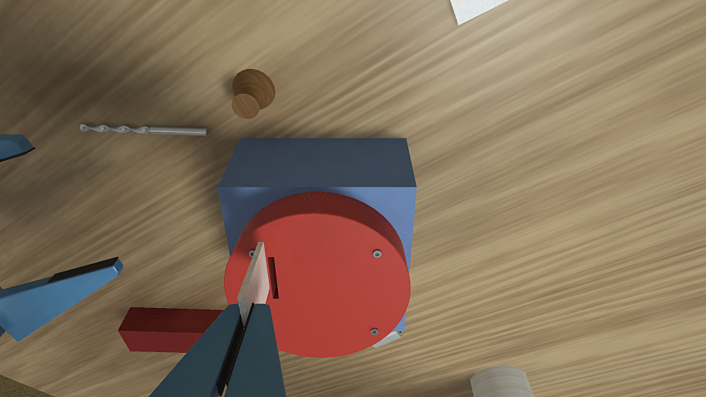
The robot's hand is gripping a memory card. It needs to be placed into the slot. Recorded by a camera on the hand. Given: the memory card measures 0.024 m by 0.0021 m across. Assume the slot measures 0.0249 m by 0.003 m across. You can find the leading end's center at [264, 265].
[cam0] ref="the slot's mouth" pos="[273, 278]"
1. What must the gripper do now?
Shift the memory card 5.5 mm to the right and 17.3 mm away from the viewer. Then push it straight in.
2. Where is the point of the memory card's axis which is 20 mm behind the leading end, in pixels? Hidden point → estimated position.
[253, 299]
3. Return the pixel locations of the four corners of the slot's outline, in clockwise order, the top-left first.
[267, 257], [274, 257], [278, 298], [272, 298]
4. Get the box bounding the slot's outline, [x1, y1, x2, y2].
[267, 257, 278, 298]
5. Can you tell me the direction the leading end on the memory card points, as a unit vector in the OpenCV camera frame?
[0.00, -0.47, 0.88]
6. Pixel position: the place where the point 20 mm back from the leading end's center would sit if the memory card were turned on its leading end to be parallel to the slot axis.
[253, 298]
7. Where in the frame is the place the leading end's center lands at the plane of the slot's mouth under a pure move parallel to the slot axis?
[270, 246]
